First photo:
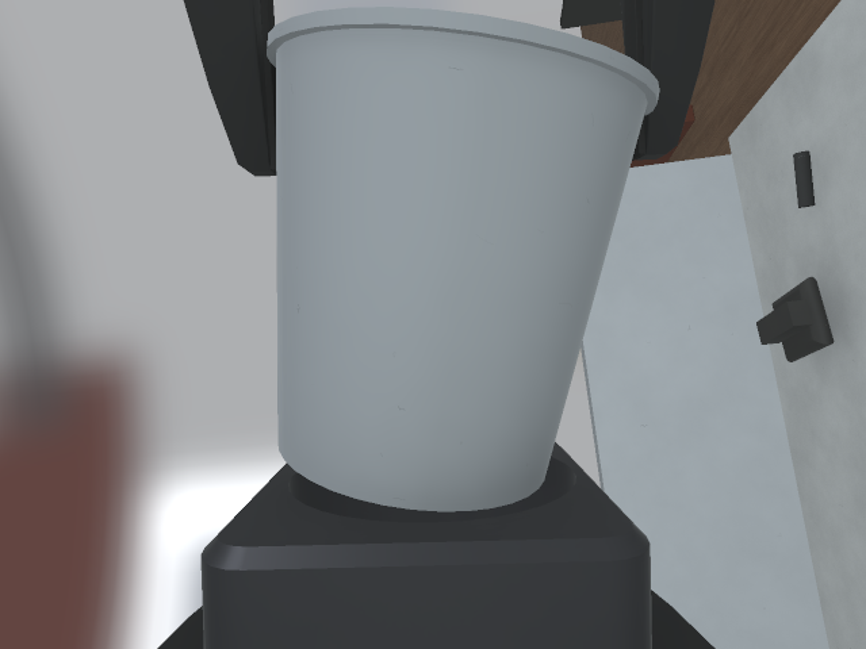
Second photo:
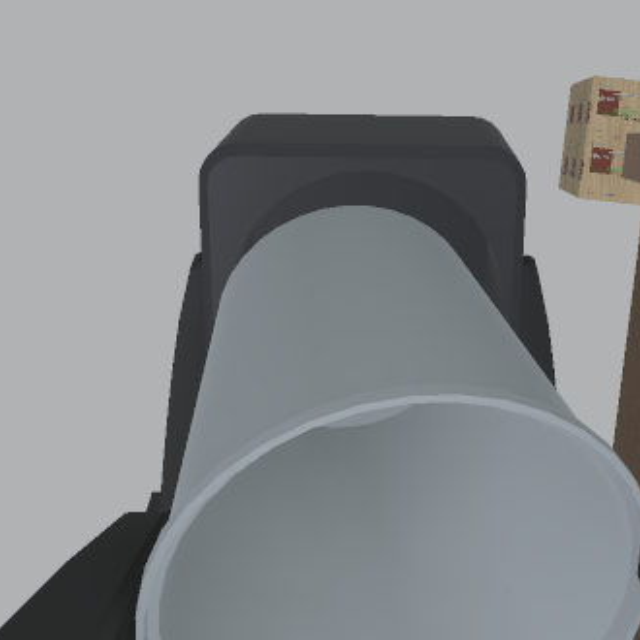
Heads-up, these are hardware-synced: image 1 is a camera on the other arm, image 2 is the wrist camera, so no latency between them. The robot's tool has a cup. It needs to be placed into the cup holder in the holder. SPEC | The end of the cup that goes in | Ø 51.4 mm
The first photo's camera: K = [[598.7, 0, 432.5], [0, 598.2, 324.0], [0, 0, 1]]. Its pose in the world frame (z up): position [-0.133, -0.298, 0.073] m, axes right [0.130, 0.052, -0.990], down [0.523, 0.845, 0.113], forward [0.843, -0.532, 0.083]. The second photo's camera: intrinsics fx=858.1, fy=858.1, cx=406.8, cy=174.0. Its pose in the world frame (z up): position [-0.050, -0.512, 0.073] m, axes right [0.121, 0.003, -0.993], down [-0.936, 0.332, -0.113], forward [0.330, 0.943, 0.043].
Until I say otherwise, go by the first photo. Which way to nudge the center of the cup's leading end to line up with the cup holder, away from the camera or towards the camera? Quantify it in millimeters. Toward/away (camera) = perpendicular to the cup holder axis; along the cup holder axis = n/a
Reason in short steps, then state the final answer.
The first photo: leading end at (413, 447), cup holder at (432, 473)
The second photo: leading end at (348, 322), cup holder at (367, 302)
Let g be the gap along the axis, d the offset away from the first photo's camera, and s the offset to the right in the first photo
s ≈ -3.6 mm
In the first photo it looks 4.9 mm out along the axis: 0.96 g + 0.26 d = 4.9
In the second photo it looks 4.2 mm out along the axis: 0.38 g - 0.92 d - 0.07 s = 4.2
Solving: g = 5.6 mm, d = -2.0 mm
=> 2.0 mm away
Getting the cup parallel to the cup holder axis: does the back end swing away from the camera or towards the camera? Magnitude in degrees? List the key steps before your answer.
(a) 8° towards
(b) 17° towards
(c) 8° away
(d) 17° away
If it were straight, the cup would be seen about 77° from end-on
It's seen about 69° from end-on
Its back end leans 77 - 69 = 8° towards the camera, so its leading end points away from the camera
=> c
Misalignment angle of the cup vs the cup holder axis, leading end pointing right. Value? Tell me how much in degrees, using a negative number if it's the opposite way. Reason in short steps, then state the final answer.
Leading end at (413, 447)
50 mm back along its center line: (447, 187)
If it were straight, that would be at (406, 190)
The difference has a component of 40.3 px right
At about 5.34 px/mm, that's 40.3 / 5.34 = 7.5 mm
Its back end leans asin(7.5 / 50) = 9° that way, so its leading end points left
=> -9
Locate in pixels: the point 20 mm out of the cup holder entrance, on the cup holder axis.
(429, 372)
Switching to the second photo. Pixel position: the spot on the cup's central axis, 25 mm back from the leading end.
(364, 400)
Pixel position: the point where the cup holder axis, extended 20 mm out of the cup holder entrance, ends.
(364, 344)
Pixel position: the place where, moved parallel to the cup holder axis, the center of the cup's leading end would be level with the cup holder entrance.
(349, 311)
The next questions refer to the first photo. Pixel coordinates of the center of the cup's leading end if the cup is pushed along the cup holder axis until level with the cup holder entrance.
(414, 476)
